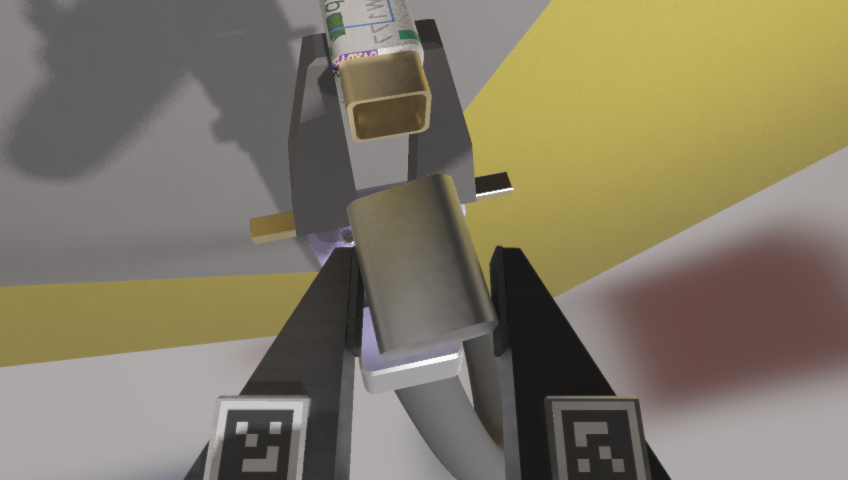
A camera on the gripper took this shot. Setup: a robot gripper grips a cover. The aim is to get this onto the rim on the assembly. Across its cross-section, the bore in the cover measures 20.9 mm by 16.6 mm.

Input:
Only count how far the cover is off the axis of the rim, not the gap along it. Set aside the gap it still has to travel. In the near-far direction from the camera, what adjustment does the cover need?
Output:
Move it nearer the camera.
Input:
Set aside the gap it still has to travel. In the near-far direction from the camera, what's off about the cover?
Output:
It's too far from the camera.
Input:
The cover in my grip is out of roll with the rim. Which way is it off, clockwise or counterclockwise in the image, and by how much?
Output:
Counterclockwise, by 13°.
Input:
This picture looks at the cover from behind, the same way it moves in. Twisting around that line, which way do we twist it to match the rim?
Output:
Clockwise.
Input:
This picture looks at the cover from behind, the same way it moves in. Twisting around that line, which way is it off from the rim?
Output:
Counterclockwise.
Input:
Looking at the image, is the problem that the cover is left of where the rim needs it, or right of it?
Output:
It's left of it.
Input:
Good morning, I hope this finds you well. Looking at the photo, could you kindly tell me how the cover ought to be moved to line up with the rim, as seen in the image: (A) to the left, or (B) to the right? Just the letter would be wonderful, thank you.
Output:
B
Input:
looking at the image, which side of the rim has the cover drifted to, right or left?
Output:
left
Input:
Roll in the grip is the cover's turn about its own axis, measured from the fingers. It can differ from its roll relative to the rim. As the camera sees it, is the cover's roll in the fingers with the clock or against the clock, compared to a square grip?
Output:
against the clock
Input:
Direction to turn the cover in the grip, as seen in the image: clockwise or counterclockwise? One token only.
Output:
clockwise
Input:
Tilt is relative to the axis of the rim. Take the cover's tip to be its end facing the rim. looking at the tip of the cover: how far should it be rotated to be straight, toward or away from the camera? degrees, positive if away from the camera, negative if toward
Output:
+3°
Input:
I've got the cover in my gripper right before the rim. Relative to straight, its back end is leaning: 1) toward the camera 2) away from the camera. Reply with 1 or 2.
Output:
2
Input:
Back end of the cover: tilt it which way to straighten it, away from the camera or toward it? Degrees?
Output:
Toward the camera, 3°
